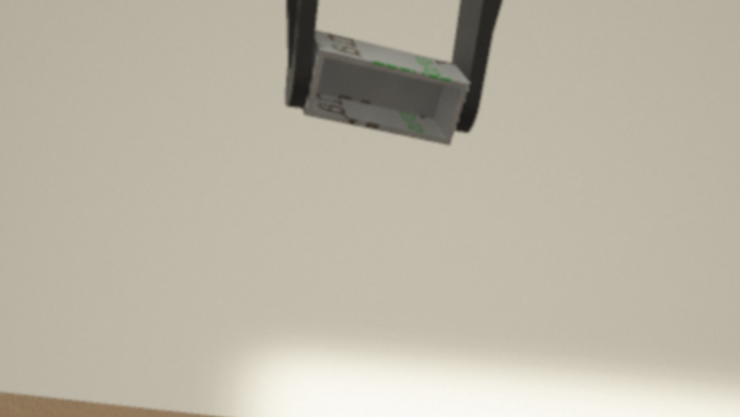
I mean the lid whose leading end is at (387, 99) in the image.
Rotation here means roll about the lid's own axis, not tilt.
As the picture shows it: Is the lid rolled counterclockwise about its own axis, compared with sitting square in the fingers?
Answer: No

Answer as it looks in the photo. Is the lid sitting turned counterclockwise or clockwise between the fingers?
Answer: Clockwise

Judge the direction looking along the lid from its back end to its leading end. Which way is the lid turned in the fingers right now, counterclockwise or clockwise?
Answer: Counterclockwise

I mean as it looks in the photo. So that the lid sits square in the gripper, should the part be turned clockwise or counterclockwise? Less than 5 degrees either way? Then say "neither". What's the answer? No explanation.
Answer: neither
